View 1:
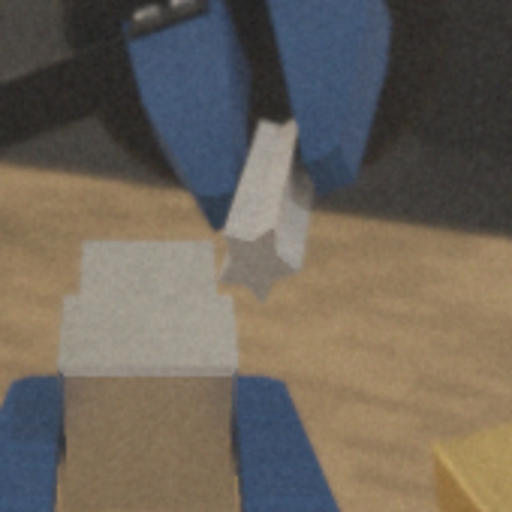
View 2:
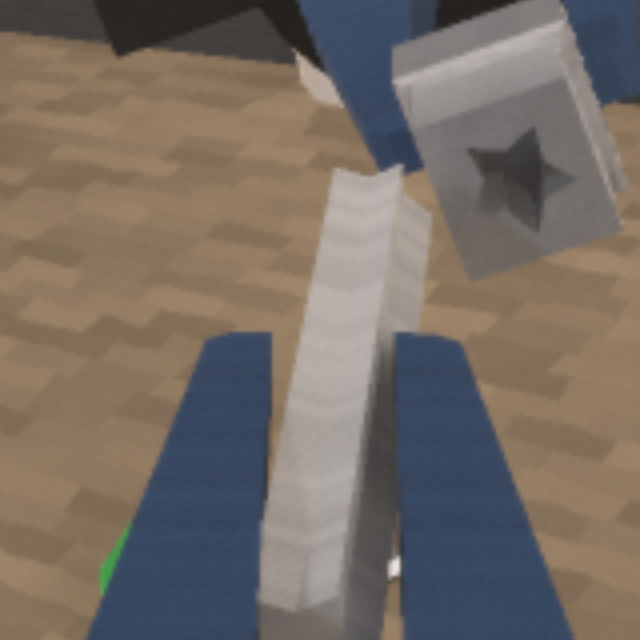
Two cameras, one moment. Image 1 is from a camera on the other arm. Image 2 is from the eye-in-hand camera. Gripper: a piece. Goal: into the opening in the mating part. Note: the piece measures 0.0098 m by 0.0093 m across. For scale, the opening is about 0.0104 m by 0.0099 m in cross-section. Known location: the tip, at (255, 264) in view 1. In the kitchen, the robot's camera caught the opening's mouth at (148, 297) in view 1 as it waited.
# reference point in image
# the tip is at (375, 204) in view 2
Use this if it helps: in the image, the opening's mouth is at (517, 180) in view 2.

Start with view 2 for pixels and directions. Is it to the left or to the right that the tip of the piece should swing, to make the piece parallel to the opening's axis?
Left
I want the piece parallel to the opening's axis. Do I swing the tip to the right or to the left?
Left
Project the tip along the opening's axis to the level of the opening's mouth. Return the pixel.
(376, 195)
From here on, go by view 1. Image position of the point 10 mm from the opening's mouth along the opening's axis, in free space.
(148, 247)
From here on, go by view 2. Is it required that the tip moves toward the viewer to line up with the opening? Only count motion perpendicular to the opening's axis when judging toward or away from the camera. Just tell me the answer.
Yes
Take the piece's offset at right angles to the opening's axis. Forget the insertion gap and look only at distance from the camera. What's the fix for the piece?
Move it toward the camera.
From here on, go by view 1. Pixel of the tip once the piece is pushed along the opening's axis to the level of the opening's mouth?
(256, 275)
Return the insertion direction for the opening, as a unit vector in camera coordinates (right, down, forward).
[0.00, 0.36, -0.93]
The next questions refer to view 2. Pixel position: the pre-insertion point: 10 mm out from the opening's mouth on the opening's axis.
(523, 223)
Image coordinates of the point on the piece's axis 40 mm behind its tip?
(317, 555)
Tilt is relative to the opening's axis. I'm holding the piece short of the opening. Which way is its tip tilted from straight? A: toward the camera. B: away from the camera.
A
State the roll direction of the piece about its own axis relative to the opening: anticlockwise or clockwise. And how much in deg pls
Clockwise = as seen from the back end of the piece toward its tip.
Clockwise, 12.8°
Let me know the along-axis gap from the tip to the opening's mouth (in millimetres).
2 mm
